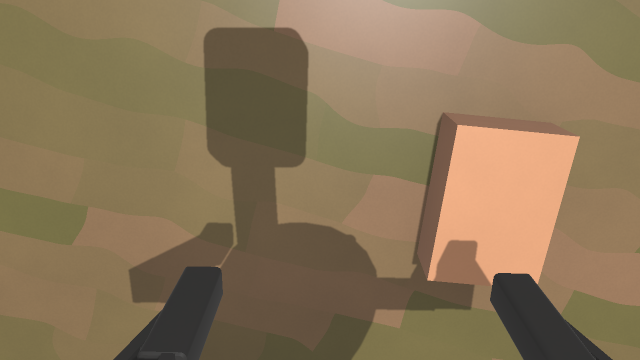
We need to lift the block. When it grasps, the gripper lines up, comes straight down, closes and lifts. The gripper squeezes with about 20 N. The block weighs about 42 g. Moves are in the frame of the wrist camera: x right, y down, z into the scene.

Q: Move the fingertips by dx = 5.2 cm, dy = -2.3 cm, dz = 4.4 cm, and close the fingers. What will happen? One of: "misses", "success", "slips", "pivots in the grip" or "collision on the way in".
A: success
